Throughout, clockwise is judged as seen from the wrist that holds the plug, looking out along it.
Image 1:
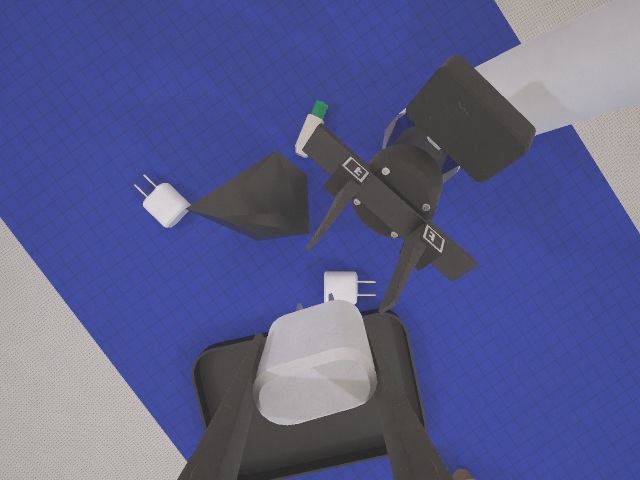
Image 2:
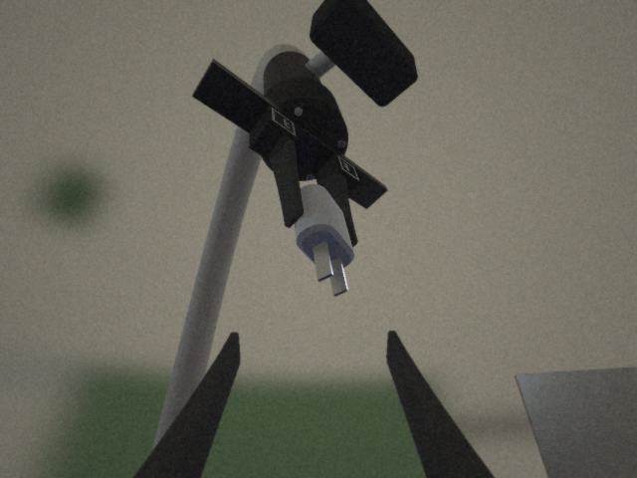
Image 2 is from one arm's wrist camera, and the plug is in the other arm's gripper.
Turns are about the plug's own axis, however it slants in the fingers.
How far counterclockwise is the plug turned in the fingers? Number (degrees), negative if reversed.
+19

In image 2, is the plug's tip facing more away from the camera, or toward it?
toward

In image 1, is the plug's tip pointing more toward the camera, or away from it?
away

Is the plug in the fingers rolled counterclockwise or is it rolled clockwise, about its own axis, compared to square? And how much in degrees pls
counterclockwise, 19°
